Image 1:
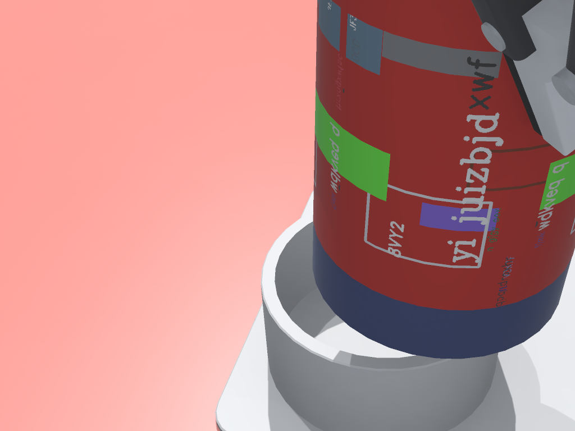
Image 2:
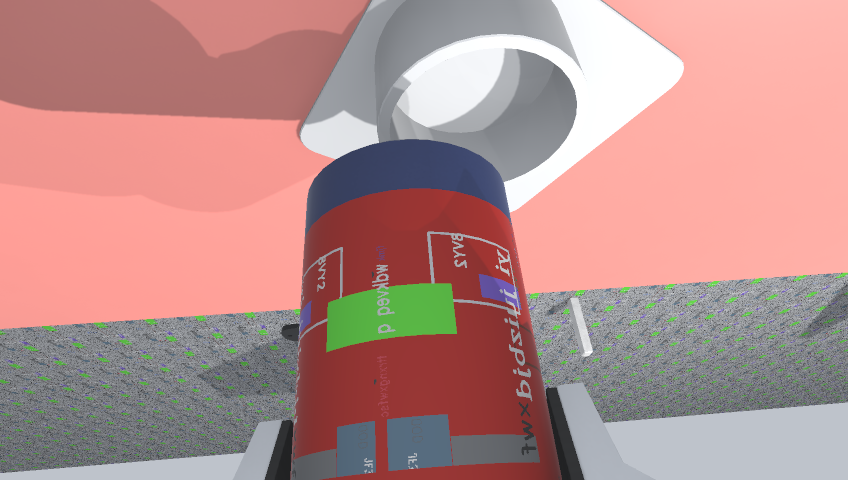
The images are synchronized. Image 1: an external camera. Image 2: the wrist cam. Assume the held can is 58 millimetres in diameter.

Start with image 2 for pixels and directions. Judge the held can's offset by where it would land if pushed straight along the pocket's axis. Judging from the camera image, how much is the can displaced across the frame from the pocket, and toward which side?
26 mm toward the left
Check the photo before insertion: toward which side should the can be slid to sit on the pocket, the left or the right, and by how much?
The right, 26 mm
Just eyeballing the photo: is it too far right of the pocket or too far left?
It's too far left.
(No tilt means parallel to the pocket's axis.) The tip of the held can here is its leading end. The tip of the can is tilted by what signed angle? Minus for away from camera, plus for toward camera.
+2°
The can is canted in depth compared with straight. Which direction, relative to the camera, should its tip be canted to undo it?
Away from the camera
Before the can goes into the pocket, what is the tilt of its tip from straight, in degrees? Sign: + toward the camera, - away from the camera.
+2°
